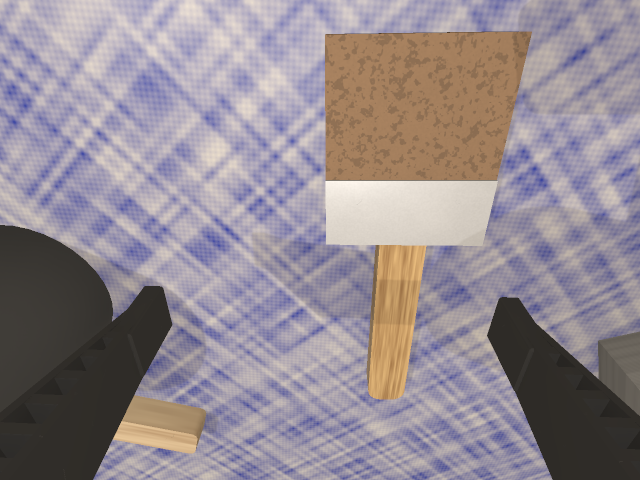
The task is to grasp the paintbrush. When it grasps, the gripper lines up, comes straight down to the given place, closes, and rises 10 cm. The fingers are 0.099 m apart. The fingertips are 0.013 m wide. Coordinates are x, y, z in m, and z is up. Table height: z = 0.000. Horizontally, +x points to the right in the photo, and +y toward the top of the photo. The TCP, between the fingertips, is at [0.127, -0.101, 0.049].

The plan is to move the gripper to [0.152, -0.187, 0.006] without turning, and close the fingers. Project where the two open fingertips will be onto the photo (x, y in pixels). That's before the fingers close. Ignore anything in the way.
[282, 382] and [473, 389]

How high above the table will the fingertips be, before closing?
0.006 m

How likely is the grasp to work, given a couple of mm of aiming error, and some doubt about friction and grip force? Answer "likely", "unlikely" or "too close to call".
likely

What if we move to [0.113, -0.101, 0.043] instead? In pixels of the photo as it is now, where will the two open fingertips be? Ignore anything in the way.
[132, 294] and [440, 304]

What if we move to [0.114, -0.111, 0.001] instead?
[186, 252] and [415, 258]
